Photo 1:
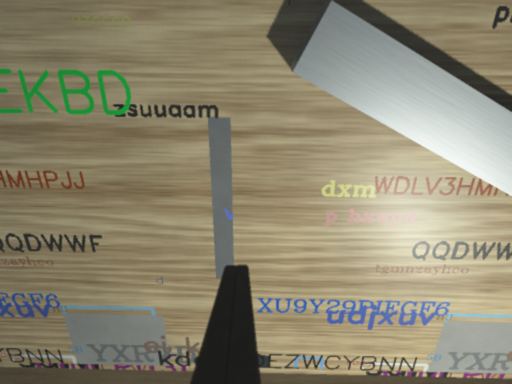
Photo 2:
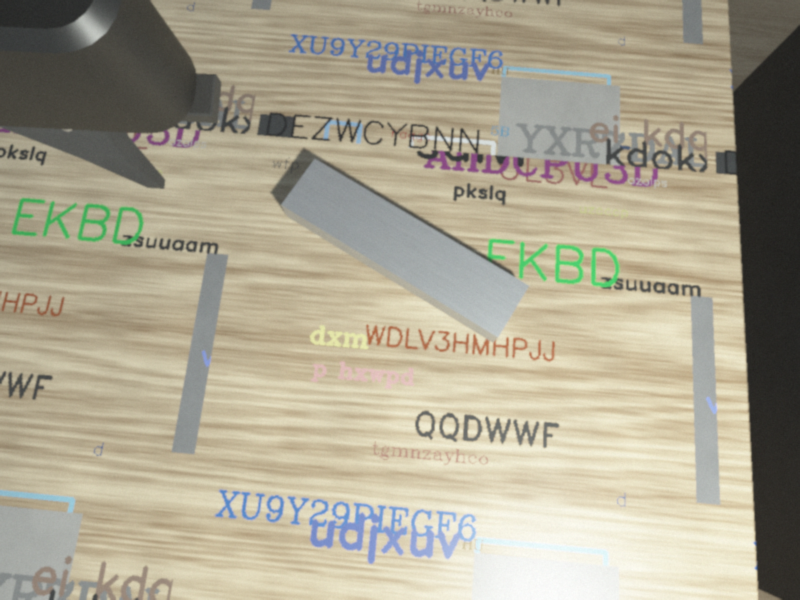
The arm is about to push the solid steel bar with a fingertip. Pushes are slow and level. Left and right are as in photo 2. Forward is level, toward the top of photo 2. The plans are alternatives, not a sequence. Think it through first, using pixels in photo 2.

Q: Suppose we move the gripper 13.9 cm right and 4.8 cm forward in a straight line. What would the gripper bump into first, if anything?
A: Path of the gripper's tip: (157, 184) to (444, 96)
Height above the table: 15.2 cm to 15.2 cm
Nothing is in the way.
Answer: Nothing

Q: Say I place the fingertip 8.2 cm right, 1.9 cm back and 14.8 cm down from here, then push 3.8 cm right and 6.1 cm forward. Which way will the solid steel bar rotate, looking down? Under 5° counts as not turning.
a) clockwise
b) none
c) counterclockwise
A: Center of mass: (402, 249)
Path: (353, 295) to (405, 217)
Looking along the push, its line passes 1.3 cm left of the center of mass.
Pushing on the left turns it clockwise.
Answer: a

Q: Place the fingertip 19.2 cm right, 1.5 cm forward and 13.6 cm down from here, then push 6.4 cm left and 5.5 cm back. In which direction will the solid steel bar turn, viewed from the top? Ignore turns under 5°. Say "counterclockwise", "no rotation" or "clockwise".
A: Center of mass: (402, 249)
Path: (503, 246) to (416, 320)
Looking along the push, its line passes 4.7 cm left of the center of mass.
Pushing on the left turns it clockwise.
Answer: clockwise
